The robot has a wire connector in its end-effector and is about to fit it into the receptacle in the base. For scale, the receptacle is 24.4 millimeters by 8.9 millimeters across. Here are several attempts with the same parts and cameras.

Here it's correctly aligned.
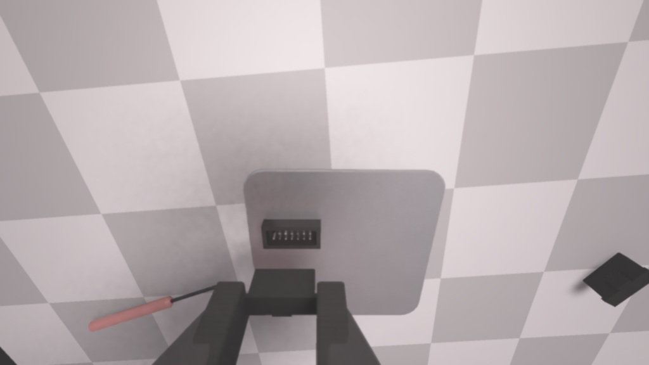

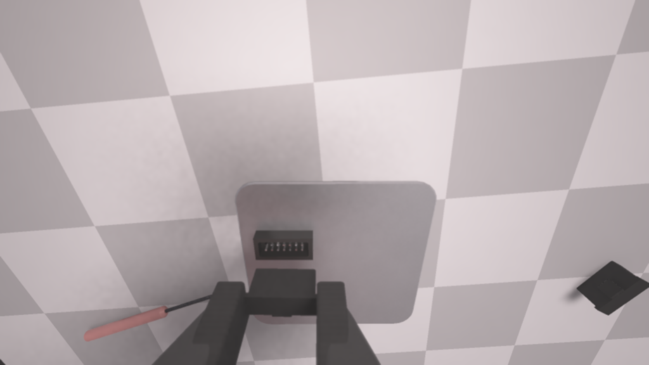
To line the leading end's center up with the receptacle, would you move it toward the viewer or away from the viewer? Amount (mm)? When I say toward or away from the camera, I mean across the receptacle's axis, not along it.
Away, 6.1 mm
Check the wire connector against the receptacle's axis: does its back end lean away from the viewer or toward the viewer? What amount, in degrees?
0°
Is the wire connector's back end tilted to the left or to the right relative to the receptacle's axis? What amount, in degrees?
Left, 1°
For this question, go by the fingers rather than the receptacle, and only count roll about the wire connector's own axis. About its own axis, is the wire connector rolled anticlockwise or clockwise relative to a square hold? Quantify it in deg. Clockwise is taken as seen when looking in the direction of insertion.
0°
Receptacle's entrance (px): (283, 249)
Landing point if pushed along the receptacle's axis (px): (291, 240)

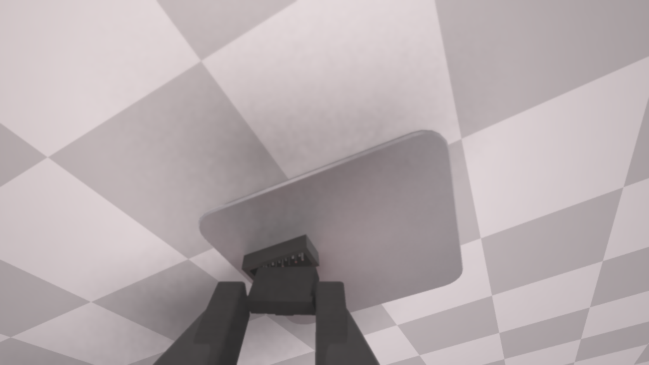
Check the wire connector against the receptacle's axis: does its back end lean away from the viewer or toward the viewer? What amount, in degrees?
Away, 1°
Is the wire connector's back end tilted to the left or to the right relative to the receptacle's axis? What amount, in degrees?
Left, 12°
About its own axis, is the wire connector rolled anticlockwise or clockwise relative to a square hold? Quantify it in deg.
Anticlockwise, 11°
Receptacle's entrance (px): (281, 267)
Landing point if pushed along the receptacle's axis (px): (288, 267)

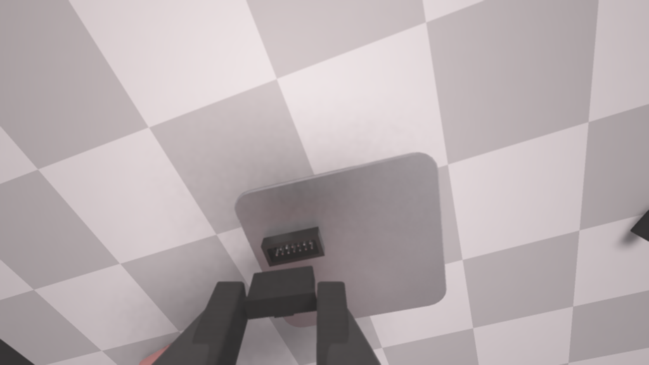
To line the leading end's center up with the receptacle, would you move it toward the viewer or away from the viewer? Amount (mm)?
Away, 4.7 mm
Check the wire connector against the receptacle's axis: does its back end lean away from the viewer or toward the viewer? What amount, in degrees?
Toward, 3°
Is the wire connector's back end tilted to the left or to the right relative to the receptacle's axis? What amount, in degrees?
Right, 1°
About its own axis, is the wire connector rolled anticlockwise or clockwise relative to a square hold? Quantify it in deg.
Anticlockwise, 8°
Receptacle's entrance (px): (293, 251)
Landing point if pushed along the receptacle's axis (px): (290, 243)

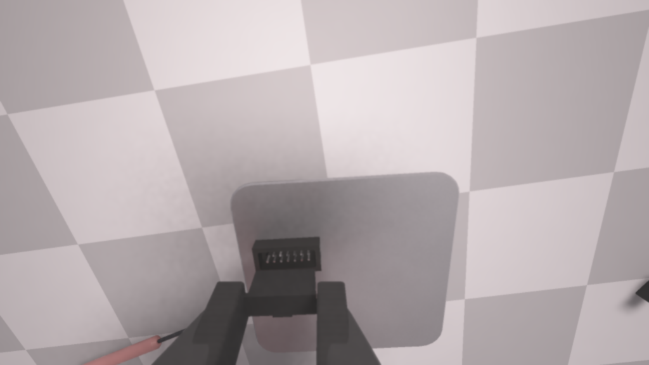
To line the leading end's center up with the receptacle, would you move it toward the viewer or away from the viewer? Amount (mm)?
Toward, 3.2 mm
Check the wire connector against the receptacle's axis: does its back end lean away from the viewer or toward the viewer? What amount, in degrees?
0°
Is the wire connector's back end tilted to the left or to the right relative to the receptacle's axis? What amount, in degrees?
0°
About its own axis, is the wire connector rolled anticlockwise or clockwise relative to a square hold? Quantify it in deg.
Anticlockwise, 3°
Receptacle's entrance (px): (287, 260)
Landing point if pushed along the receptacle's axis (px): (288, 266)

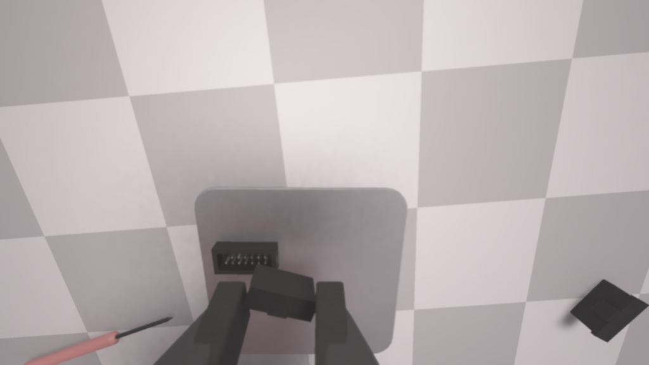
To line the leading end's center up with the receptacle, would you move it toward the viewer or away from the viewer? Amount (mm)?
Away, 6.9 mm
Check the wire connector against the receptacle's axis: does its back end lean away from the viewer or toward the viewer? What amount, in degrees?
Toward, 2°
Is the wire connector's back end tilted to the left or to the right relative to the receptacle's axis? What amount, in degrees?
Right, 6°
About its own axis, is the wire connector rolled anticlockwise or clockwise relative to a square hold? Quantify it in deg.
Clockwise, 21°
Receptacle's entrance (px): (244, 262)
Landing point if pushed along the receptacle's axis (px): (286, 260)

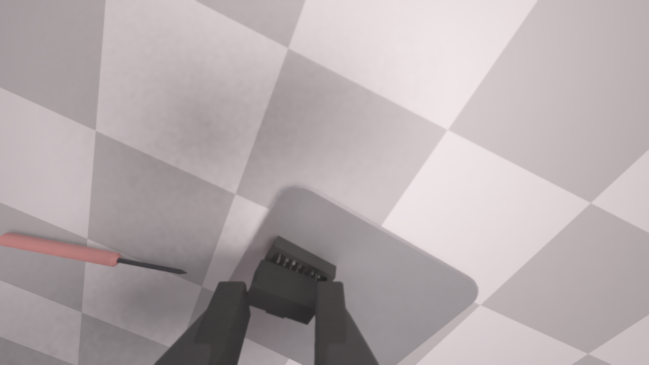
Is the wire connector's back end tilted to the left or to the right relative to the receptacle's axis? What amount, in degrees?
Right, 7°
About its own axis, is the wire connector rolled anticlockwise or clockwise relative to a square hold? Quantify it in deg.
Clockwise, 27°
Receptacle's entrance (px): (297, 272)
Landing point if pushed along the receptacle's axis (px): (287, 271)

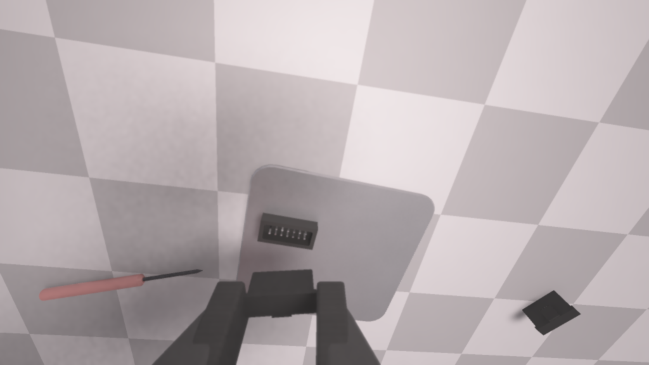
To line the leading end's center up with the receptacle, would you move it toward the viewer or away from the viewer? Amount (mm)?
Toward, 0.1 mm
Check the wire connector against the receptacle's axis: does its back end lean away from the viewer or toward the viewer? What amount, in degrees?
Toward, 8°
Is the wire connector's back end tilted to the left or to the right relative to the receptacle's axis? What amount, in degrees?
Right, 1°
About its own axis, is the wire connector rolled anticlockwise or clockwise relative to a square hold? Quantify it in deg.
0°
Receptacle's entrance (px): (287, 235)
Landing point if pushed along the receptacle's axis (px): (287, 235)
